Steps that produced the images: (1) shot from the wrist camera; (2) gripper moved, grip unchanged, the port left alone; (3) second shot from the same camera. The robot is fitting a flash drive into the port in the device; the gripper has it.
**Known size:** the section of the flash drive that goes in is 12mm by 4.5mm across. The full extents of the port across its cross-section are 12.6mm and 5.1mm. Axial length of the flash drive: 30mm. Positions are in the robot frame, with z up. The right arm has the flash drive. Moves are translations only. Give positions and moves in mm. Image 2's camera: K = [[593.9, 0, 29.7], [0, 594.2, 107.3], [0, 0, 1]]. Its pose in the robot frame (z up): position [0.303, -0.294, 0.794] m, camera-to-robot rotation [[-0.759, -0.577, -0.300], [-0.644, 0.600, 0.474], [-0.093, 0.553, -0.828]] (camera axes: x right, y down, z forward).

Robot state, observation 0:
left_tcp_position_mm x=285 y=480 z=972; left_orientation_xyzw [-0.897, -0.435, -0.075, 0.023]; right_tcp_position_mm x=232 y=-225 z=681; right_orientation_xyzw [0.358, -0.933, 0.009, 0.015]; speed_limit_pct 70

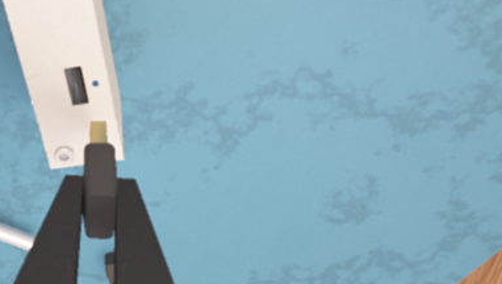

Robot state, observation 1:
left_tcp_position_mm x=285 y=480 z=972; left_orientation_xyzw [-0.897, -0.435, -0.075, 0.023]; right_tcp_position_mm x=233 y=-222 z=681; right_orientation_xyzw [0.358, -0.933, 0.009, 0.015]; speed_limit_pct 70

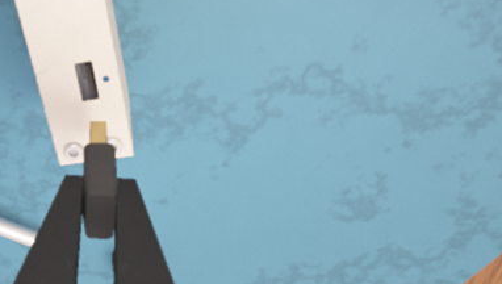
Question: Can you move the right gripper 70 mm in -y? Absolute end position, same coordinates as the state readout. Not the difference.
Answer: x=233 y=-292 z=681
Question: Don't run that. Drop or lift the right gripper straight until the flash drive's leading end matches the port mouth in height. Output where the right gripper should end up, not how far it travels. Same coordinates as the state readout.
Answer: x=233 y=-222 z=672
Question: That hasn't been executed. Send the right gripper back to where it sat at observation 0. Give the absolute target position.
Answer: x=232 y=-225 z=681
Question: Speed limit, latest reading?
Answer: 70%
